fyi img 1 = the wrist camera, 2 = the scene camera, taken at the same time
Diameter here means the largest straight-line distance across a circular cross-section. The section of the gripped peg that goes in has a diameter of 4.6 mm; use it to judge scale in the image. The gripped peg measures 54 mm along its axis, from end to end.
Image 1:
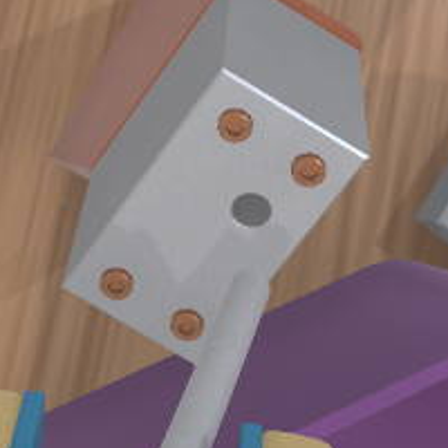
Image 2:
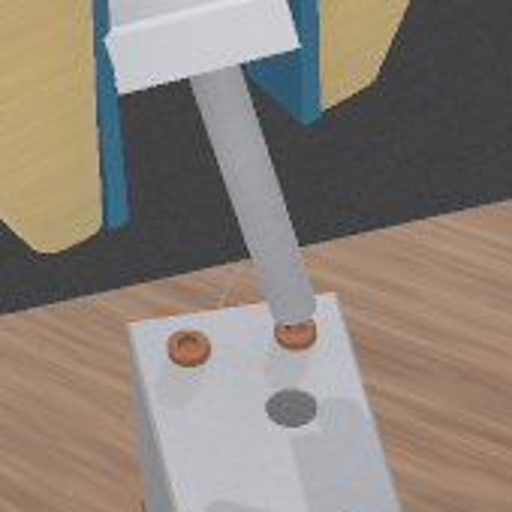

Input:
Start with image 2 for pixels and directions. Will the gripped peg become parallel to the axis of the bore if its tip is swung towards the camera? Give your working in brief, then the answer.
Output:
Tip at (293, 305)
30 mm back along its center line: (230, 118)
If it were straight, that would be at (284, 84)
The difference has a component of 28.7 px towards the camera
At about 7.82 px/mm, that's 28.7 / 7.82 = 3.7 mm
Its tail end leans asin(3.7 / 30) = 7° that way, so its tip points away from the camera
Answer: Yes

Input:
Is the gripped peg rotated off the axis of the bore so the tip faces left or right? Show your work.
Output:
Tip at (293, 305)
30 mm back along its center line: (230, 118)
If it were straight, that would be at (284, 84)
The difference has a component of 55.4 px left
At about 11.2 px/mm, that's 55.4 / 11.2 = 4.9 mm
Its tail end leans asin(4.9 / 30) = 9° that way, so its tip points right
Answer: Right
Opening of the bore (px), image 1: (251, 211)
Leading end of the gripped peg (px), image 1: (251, 287)
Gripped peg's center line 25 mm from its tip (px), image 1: (193, 429)
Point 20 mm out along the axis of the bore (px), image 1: (245, 309)
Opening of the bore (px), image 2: (291, 407)
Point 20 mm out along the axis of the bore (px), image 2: (286, 274)
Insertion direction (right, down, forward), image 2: [-0.14, 0.57, 0.81]
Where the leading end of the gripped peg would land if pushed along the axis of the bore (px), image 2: (297, 406)
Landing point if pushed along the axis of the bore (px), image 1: (254, 213)
